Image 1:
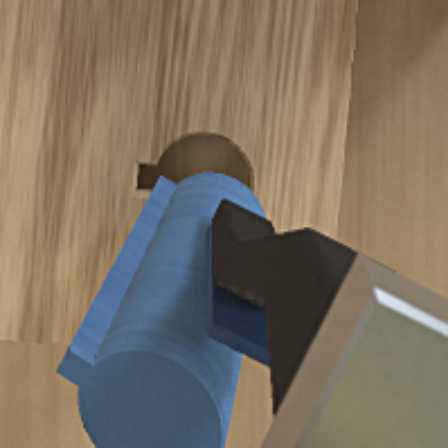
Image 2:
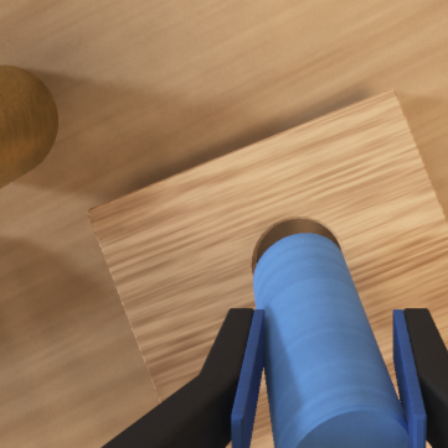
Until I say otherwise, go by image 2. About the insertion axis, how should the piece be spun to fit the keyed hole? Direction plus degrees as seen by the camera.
CCW 22°
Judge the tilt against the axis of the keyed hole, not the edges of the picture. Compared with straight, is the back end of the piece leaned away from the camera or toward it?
Away from the camera
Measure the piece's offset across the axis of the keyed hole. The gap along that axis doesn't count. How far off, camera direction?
4 mm too close to the camera.
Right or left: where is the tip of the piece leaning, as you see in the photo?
left
